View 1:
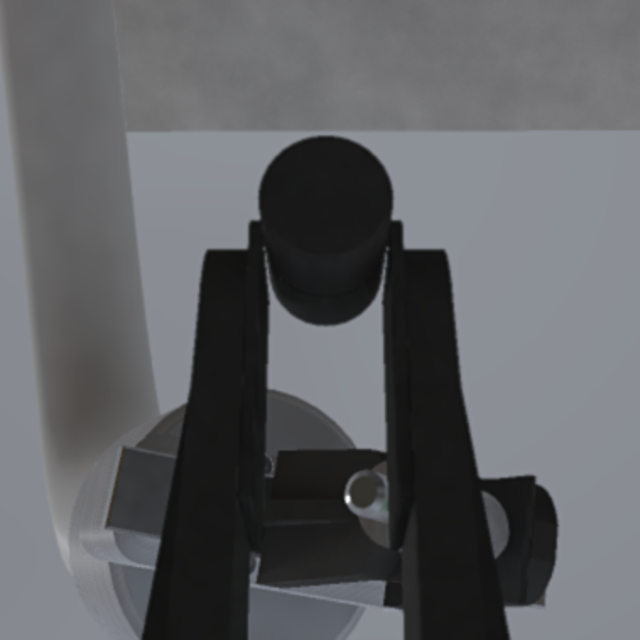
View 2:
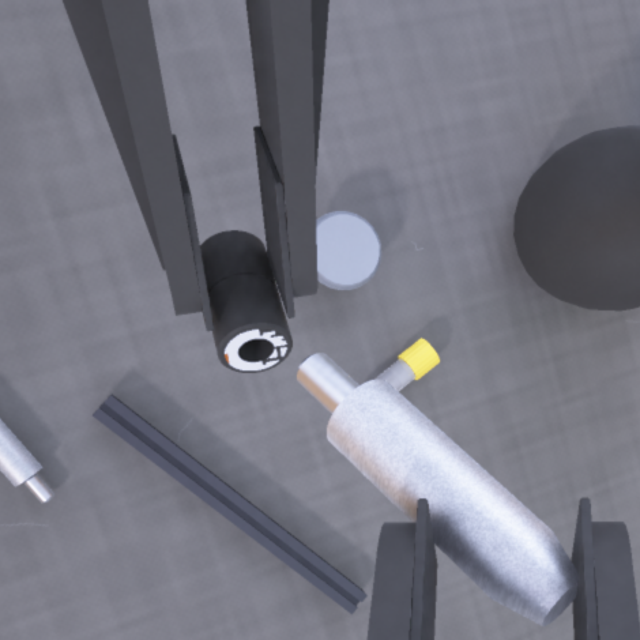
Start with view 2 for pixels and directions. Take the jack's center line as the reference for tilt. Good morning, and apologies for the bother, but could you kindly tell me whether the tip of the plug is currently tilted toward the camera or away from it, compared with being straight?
Toward
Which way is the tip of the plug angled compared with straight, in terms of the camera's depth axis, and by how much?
Toward the camera, 2°
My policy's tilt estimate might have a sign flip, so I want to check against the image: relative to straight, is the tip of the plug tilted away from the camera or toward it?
The tip is tilted toward the camera.
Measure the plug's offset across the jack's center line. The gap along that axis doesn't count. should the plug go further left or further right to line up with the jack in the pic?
further left
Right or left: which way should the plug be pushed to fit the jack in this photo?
It should be pushed to the left.
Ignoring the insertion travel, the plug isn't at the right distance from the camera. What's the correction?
Move it farther from the camera.
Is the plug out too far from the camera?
No
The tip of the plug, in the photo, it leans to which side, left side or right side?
left
